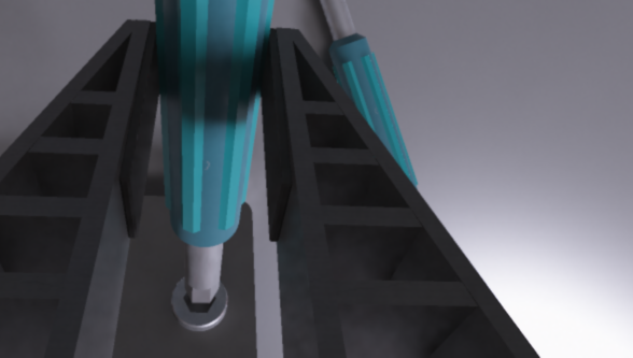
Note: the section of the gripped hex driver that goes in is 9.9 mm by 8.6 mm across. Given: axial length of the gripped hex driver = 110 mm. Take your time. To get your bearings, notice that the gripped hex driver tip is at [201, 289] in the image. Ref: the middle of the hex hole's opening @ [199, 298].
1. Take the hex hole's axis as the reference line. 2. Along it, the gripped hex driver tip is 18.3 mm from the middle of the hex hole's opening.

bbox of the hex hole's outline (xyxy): [183, 284, 215, 312]
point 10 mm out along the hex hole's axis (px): [200, 284]
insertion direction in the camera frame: [-0.08, 0.71, 0.70]
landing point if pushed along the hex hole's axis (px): [200, 314]
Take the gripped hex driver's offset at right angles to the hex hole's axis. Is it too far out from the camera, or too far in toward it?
Too far in toward the camera, 5 mm.
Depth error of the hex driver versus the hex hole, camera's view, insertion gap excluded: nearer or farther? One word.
nearer
